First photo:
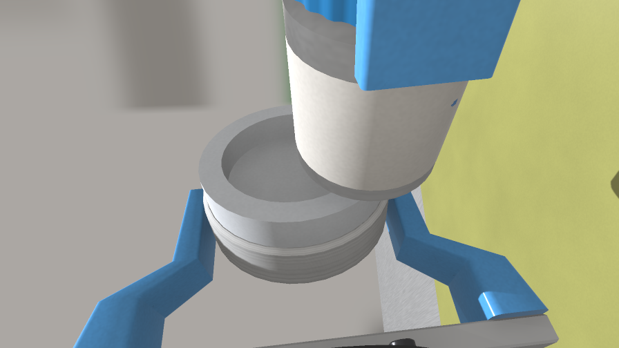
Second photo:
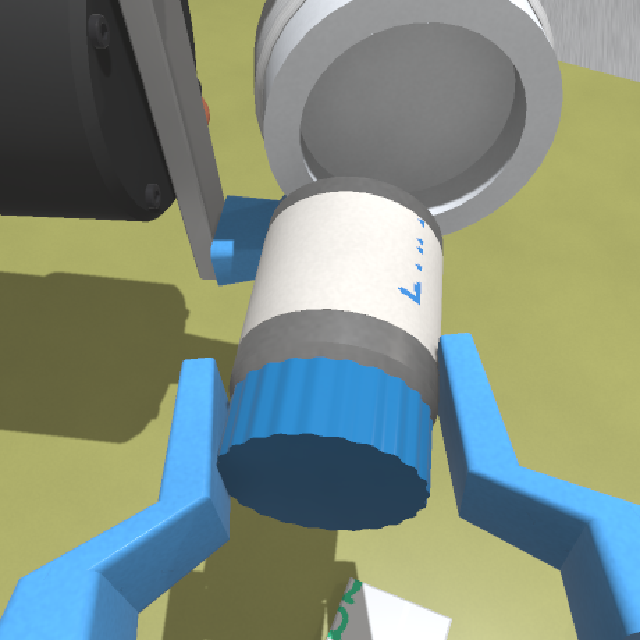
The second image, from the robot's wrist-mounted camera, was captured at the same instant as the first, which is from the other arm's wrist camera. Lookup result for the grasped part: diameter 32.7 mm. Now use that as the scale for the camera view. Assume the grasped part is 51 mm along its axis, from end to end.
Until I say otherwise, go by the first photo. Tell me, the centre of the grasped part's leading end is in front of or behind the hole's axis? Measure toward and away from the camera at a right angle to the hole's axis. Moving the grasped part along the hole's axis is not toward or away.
In front
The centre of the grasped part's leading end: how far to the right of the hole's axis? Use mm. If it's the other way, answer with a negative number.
19
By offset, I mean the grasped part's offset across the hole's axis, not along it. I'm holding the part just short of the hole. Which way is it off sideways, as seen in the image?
Right.
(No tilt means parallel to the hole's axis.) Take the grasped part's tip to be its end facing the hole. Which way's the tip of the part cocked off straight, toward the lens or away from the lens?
Away
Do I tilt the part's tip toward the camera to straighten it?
Yes.
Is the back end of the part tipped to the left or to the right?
right
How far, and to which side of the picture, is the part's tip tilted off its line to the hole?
2° to the left
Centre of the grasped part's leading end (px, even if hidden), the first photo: [364, 149]
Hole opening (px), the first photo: [292, 151]
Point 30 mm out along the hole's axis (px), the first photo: [280, 42]
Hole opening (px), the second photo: [412, 134]
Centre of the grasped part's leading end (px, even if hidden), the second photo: [355, 239]
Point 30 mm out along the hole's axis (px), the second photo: [442, 256]
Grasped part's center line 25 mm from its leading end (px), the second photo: [341, 344]
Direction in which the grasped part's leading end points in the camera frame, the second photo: [0.11, -0.80, 0.59]
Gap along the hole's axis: 7 mm
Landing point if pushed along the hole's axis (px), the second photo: [352, 215]
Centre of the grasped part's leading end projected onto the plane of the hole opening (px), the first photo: [363, 170]
